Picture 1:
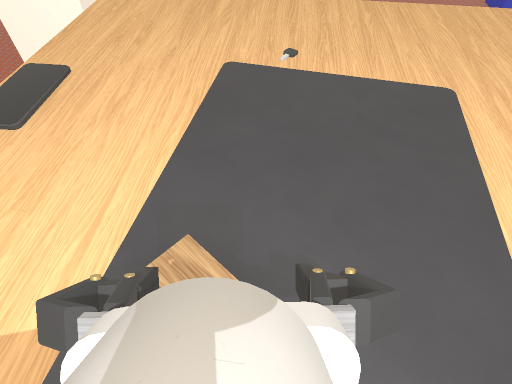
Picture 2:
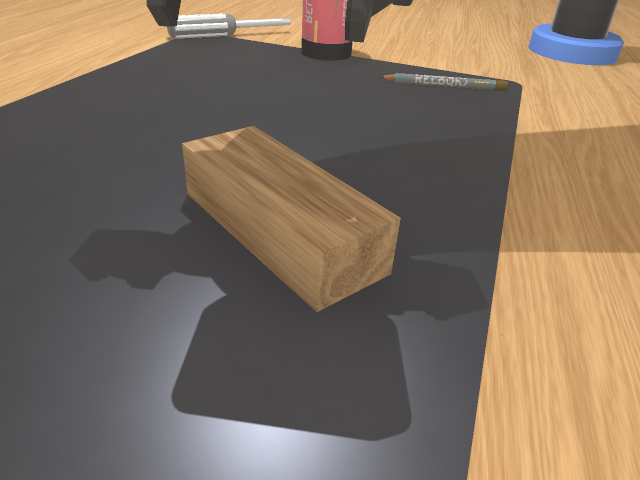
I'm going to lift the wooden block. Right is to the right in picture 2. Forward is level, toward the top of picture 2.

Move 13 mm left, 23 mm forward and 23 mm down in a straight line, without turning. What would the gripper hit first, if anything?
Nothing
